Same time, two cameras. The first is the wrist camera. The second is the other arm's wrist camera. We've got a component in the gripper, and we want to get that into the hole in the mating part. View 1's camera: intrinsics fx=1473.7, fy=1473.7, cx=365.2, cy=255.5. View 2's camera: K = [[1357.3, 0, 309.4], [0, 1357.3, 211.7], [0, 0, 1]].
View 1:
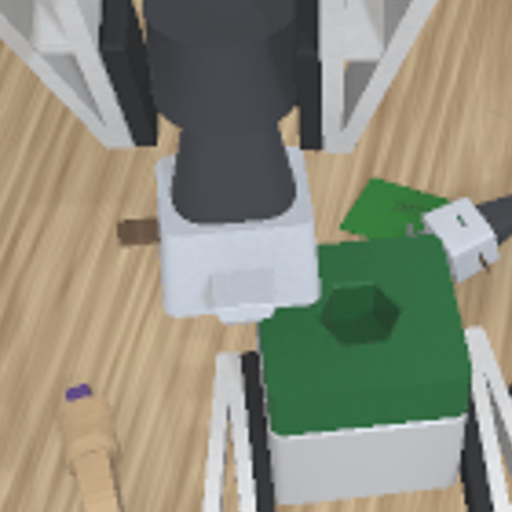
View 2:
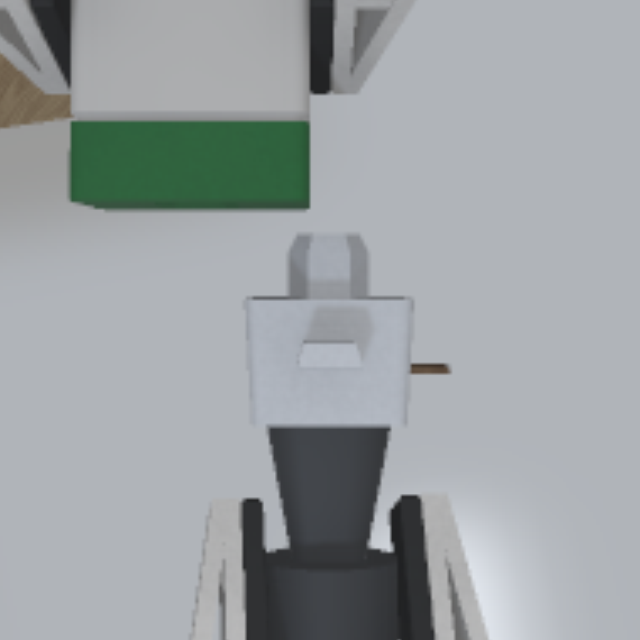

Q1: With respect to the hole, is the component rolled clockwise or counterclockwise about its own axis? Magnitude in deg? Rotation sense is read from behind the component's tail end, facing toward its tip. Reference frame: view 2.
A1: 0 degrees

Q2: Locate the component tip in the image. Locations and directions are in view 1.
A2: (240, 303)

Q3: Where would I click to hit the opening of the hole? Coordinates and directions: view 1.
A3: (359, 312)

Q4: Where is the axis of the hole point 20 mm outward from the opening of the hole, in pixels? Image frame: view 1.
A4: (363, 196)

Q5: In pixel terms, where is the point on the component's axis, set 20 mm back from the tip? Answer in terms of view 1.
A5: (233, 184)

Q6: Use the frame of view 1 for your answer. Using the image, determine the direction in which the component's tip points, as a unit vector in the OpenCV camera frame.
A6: [-0.03, 0.64, 0.77]

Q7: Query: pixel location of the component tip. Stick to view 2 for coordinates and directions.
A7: (328, 234)

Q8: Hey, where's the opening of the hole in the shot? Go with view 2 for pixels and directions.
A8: (197, 205)

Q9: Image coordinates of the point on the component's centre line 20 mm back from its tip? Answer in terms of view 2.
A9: (328, 428)

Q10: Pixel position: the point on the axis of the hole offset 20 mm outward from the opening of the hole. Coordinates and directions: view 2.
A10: (196, 399)

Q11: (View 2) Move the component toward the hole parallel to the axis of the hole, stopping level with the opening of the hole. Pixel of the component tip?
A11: (328, 205)

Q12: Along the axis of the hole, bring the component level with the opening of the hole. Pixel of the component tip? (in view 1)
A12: (242, 320)
